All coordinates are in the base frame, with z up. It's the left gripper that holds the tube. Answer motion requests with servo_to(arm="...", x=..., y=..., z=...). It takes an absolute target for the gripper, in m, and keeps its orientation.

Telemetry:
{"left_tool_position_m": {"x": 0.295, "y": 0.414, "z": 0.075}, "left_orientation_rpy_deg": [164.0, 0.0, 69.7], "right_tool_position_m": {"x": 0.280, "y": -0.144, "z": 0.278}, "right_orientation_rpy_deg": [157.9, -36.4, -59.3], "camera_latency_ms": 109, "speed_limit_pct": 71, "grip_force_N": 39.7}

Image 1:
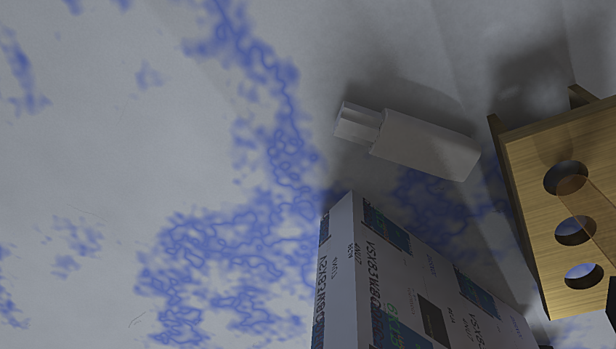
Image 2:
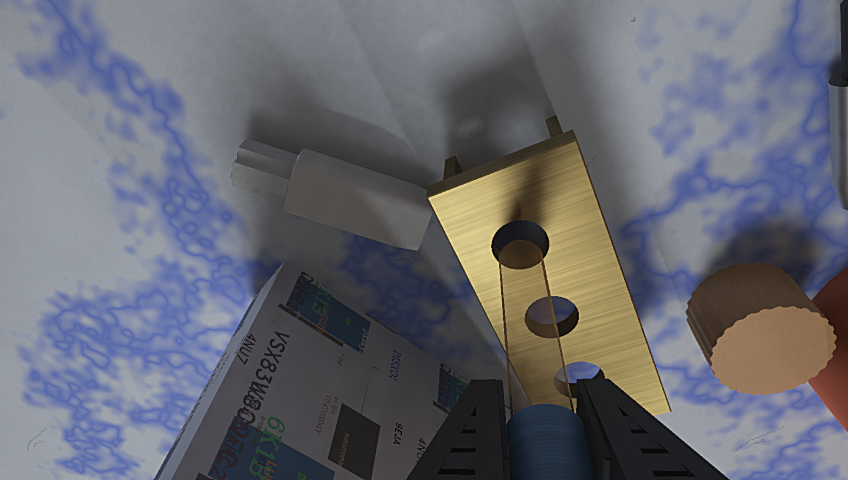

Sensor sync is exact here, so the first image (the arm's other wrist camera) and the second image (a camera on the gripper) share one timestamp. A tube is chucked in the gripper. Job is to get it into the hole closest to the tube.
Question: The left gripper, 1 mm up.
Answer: servo_to(arm="left", x=0.295, y=0.414, z=0.076)
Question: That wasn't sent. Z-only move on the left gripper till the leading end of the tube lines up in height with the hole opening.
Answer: servo_to(arm="left", x=0.295, y=0.414, z=0.070)
